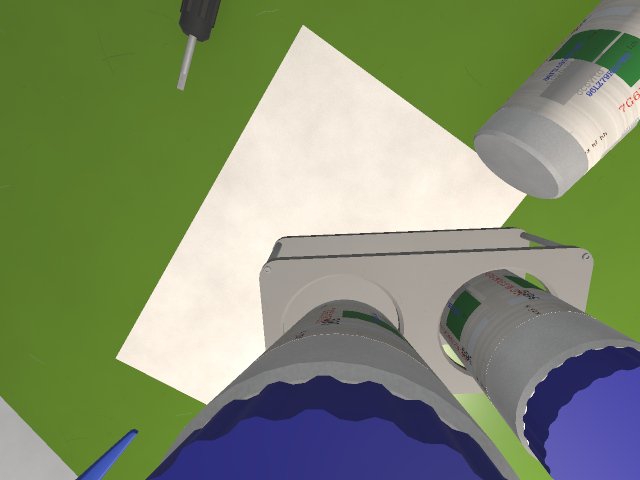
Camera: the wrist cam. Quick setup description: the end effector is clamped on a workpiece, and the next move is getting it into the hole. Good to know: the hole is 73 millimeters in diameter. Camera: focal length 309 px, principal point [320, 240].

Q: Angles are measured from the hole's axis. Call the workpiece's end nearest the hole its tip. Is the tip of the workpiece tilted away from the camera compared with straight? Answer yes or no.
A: yes
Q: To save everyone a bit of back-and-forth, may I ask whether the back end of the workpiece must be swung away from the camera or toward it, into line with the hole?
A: Away
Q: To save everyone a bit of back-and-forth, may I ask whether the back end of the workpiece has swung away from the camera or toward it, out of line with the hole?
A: Toward
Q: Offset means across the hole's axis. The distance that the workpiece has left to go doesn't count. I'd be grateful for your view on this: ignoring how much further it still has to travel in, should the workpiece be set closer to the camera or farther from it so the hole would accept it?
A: closer
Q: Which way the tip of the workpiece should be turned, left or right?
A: It should be turned to the left.
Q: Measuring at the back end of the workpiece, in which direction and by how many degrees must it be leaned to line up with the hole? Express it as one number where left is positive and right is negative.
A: -3°
